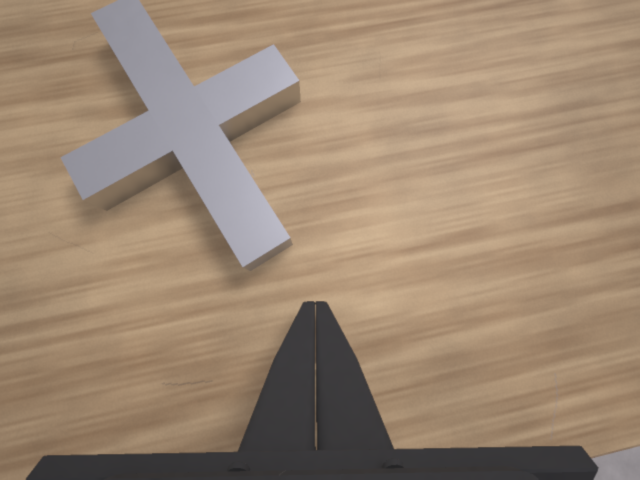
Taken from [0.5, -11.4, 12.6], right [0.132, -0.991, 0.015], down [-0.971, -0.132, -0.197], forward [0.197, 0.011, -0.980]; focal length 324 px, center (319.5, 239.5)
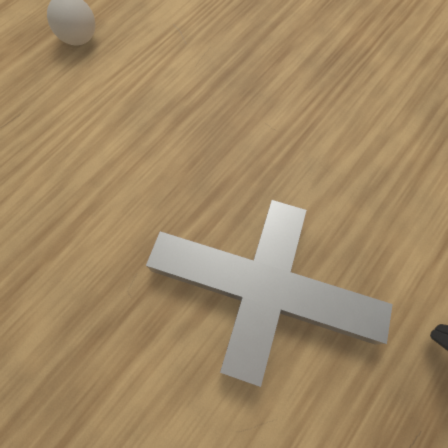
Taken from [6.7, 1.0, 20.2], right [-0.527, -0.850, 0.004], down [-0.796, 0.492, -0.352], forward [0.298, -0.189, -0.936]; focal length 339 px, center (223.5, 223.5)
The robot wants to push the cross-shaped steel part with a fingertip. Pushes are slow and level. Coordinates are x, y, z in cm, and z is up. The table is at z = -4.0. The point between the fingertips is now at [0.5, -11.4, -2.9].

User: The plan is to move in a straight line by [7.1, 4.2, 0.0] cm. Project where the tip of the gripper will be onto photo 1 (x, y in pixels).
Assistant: [252, 154]

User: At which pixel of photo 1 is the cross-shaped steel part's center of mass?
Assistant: [190, 127]

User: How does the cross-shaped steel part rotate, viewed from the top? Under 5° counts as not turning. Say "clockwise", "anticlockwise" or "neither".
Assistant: anticlockwise

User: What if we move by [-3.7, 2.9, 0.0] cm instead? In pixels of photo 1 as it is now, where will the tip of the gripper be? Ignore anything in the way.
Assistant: [238, 379]
